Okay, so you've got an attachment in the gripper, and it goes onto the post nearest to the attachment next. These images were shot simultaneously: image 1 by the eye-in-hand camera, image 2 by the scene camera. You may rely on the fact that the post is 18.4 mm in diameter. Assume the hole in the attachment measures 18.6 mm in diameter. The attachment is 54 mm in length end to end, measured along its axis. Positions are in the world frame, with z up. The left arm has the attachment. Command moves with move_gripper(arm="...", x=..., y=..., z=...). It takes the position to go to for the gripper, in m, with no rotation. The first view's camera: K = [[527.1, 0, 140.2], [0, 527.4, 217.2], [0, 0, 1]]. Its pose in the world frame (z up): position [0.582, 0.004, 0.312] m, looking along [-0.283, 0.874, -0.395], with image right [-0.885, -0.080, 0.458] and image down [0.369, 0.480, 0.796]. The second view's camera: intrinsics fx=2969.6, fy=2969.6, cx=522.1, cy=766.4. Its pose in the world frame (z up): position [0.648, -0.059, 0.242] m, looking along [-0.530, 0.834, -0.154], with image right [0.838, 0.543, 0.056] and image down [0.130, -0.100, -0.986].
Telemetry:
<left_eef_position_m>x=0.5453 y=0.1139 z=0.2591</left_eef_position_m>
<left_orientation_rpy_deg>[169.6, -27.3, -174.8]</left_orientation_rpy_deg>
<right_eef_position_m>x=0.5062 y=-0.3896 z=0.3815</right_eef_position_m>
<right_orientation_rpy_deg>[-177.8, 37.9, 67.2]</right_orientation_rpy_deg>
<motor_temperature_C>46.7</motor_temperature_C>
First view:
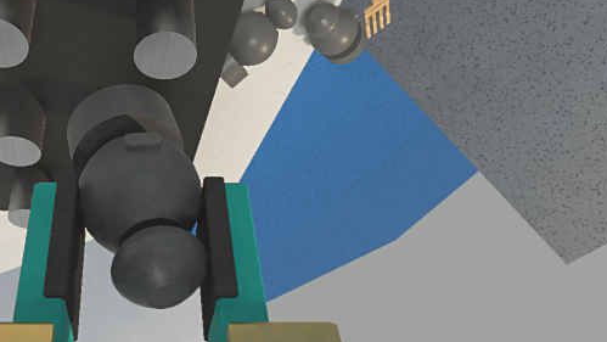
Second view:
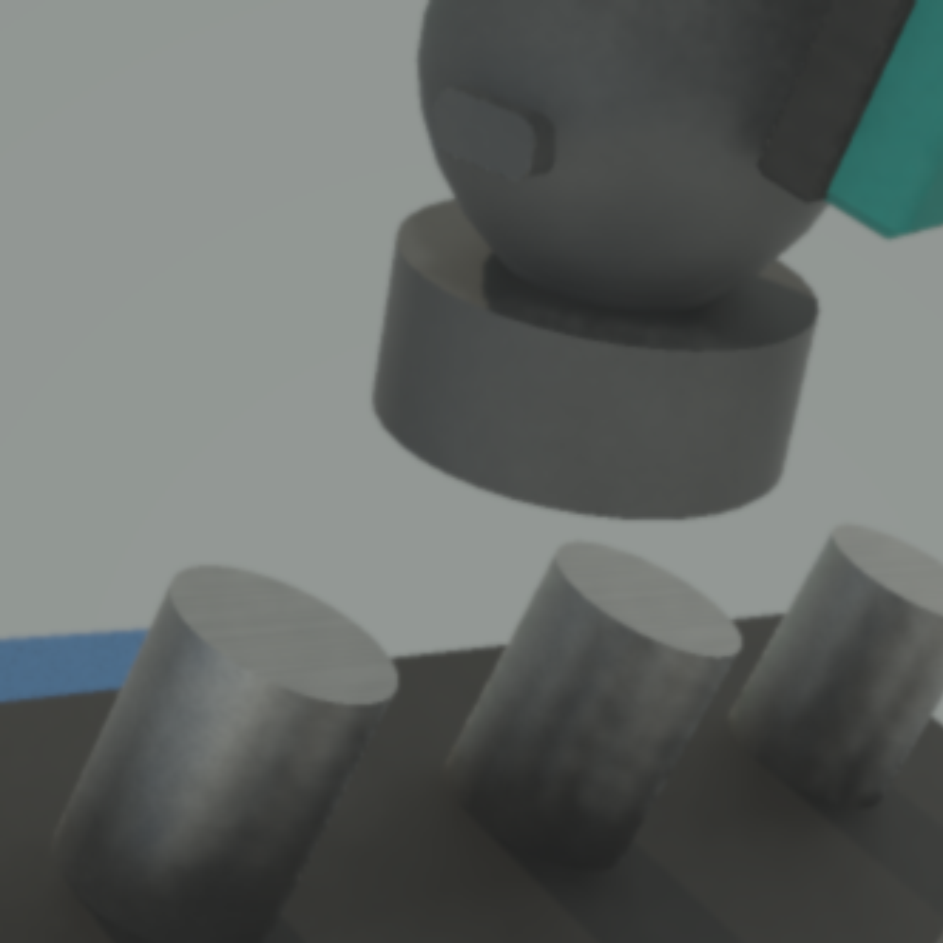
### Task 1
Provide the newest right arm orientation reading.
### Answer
[-177.8, 37.9, 67.2]
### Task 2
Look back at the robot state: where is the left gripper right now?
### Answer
x=0.5453 y=0.1139 z=0.2591
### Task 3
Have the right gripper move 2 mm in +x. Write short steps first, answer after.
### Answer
Now at x=0.5062 y=-0.3896 z=0.3815
Move by x=0.0020 y=0.0000 z=0.0000
x: 0.5062 + 0.0020 = 0.5082
y: -0.3896 + 0.0000 = -0.3896
z: 0.3815 + 0.0000 = 0.3815
Final answer: move_gripper(arm="right", x=0.5082, y=-0.3896, z=0.3815)
